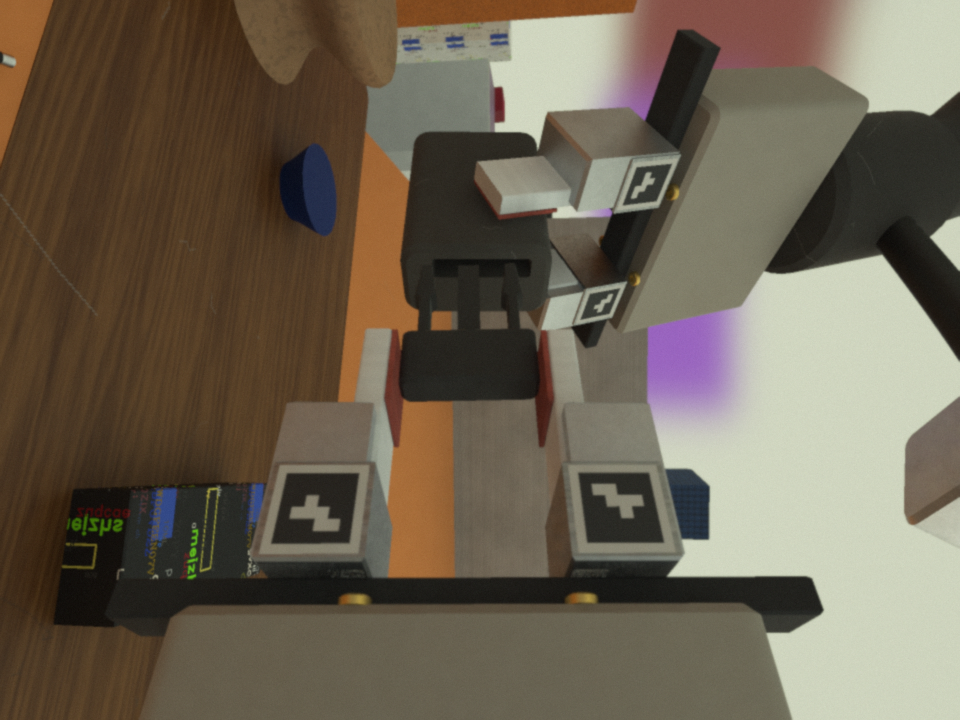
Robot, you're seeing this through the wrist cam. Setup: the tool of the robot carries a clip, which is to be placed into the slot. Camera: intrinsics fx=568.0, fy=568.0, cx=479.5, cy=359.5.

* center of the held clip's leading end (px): (468, 272)
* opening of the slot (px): (481, 268)
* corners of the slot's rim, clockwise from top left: (431, 258), (532, 259), (530, 277), (432, 277)
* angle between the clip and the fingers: 1°
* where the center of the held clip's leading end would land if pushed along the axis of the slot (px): (468, 254)
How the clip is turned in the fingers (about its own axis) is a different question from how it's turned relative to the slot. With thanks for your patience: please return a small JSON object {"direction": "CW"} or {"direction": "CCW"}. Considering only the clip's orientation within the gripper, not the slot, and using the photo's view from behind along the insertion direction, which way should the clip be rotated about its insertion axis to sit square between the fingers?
{"direction": "CW"}
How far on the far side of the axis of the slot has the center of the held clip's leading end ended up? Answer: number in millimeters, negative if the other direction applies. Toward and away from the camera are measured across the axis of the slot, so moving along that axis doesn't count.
-5
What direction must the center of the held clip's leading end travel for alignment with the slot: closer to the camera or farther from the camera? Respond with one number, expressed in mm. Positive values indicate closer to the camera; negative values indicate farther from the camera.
-5
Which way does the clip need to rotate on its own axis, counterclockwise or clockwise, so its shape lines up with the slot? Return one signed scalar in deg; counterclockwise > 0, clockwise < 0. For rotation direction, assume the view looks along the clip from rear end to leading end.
-1
